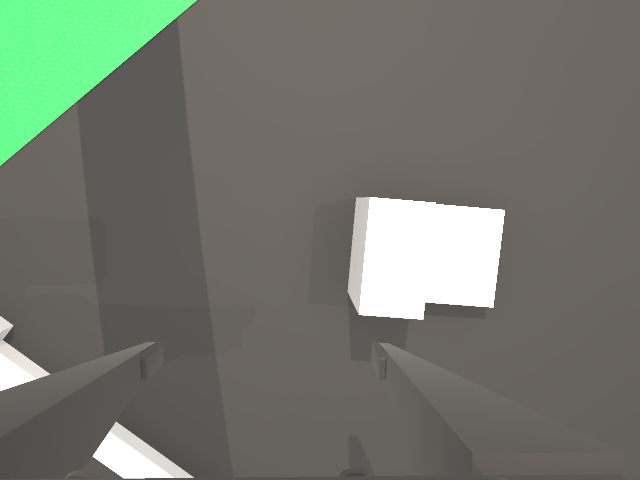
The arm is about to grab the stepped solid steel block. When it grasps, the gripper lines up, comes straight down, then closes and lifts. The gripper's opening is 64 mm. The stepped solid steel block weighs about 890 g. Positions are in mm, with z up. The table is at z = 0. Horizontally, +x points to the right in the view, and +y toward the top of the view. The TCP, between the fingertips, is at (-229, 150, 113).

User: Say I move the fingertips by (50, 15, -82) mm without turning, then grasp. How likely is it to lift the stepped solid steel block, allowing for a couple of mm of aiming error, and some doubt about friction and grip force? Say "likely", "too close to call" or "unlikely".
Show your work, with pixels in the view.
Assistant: Open fingertips: (317, 263) and (446, 264)
Their height above the table: 31 mm
Way in: clear.
The fingers overlap it by 20 mm from their tips.
Width at the pads: 29 mm
Once gripped, the pads press on it head-on.
Weight: about 890 g
Center of mass: (406, 253), 13 mm horizontally from the middle of where it's gripped
The pads can hold that.
Answer: likely

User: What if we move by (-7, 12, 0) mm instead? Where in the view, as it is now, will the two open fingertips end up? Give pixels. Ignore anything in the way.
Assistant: (139, 314) and (349, 315)

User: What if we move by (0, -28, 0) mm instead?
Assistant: (166, 439) and (370, 438)

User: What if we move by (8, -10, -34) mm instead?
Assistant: (213, 347) and (378, 347)

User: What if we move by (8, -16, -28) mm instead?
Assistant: (211, 367) and (381, 367)
